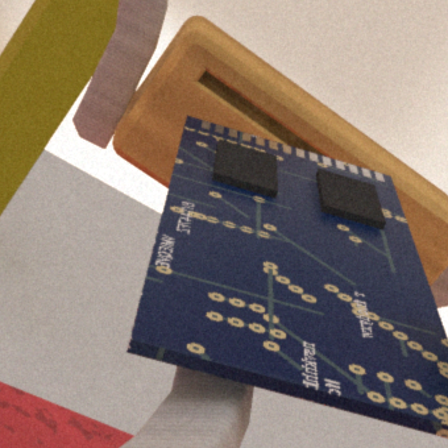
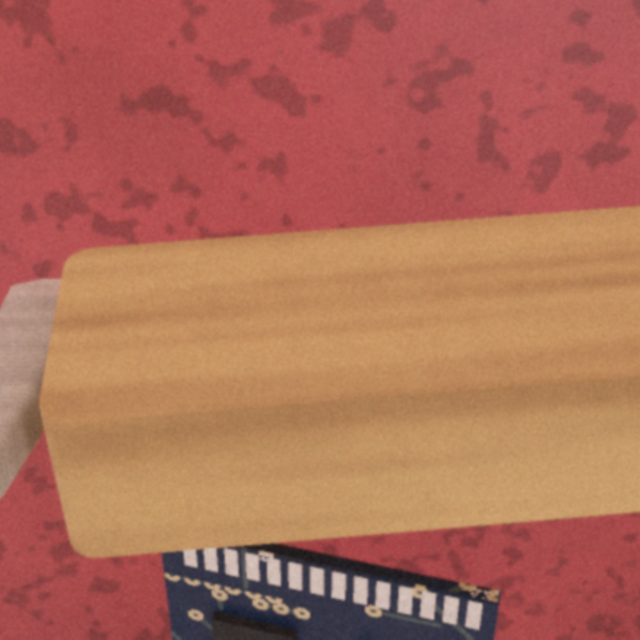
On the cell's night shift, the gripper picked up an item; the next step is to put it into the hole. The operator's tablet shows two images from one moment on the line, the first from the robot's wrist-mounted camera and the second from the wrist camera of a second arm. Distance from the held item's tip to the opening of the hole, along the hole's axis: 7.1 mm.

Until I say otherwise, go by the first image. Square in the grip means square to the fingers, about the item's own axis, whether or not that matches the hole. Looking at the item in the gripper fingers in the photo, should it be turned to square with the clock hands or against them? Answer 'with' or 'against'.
against
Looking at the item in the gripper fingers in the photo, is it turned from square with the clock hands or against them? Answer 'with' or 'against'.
with
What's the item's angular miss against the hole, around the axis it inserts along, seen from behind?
19.4 degrees counterclockwise
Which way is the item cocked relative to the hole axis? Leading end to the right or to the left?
right
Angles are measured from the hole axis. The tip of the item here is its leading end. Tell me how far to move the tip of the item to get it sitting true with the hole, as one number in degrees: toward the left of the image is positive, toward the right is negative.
2.6°
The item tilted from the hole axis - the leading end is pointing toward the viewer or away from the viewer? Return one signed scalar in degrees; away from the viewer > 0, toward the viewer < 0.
0.0
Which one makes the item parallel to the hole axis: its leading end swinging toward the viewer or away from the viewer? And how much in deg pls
0.0 deg
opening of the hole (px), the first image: [286, 136]
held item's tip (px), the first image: [288, 150]
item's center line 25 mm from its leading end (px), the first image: [293, 213]
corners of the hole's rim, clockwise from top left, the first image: [205, 70], [370, 188], [362, 198], [197, 82]
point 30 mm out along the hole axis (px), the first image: [302, 204]
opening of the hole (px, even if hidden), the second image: [323, 503]
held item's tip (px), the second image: [325, 559]
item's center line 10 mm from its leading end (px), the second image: [324, 628]
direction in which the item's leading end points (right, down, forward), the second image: [-0.01, -0.81, -0.58]
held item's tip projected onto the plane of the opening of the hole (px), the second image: [322, 502]
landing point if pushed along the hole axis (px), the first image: [285, 136]
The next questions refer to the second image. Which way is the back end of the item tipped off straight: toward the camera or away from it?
The back end is tipped away from the camera.
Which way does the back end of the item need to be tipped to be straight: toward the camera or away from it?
The back end needs to be tipped toward the camera.
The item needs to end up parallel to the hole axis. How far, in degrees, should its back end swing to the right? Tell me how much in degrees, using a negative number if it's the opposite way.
1.8
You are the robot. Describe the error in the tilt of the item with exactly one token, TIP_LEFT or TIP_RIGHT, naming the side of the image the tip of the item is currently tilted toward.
TIP_RIGHT
